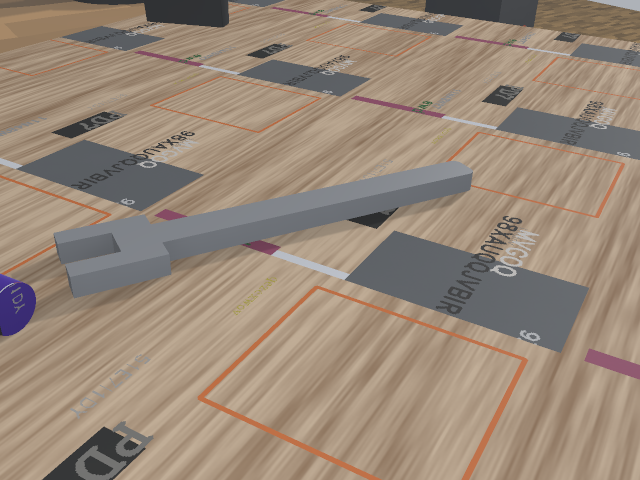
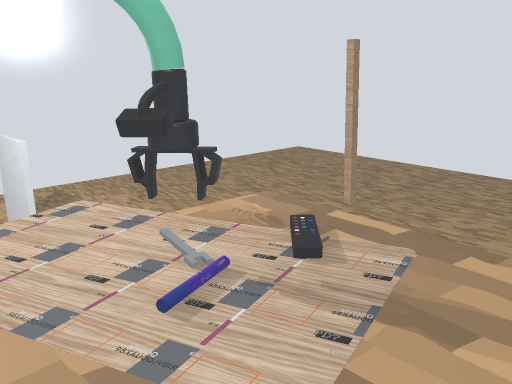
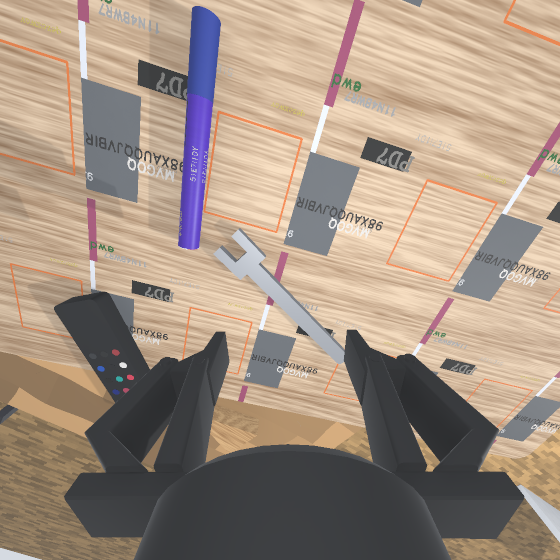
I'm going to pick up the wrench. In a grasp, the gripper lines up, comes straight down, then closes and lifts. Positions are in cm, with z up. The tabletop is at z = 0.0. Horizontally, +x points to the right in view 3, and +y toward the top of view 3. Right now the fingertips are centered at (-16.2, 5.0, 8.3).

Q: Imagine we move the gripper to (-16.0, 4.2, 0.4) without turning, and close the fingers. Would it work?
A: Yes

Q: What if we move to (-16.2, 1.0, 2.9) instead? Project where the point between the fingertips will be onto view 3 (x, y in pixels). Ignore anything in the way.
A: (284, 343)

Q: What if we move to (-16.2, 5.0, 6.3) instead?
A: (285, 326)

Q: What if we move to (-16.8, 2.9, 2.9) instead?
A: (277, 324)
